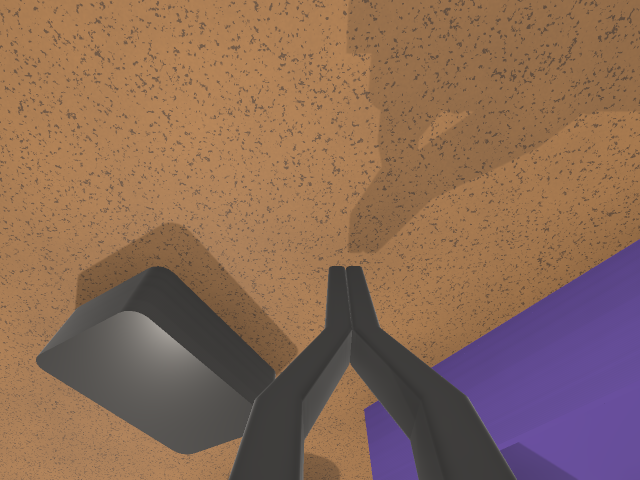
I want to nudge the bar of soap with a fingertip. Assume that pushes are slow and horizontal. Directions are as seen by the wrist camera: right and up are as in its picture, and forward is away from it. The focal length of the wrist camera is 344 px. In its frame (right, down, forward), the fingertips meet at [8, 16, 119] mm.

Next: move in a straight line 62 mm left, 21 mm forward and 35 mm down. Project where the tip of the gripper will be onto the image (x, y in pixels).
[190, 364]

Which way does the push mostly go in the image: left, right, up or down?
left

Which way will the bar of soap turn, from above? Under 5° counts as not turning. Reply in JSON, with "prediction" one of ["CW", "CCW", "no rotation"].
{"prediction": "no rotation"}
